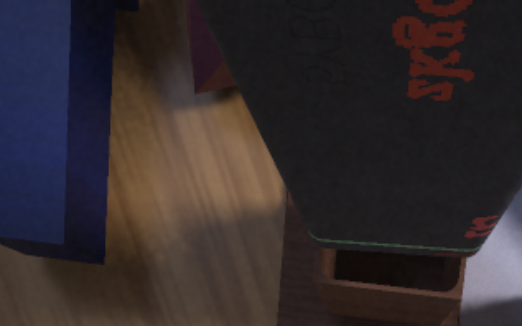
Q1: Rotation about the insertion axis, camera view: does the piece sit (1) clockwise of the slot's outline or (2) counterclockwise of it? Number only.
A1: 2
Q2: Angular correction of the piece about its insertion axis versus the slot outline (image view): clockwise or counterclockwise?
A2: clockwise
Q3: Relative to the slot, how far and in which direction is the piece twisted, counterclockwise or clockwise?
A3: It's twisted 2° counterclockwise.
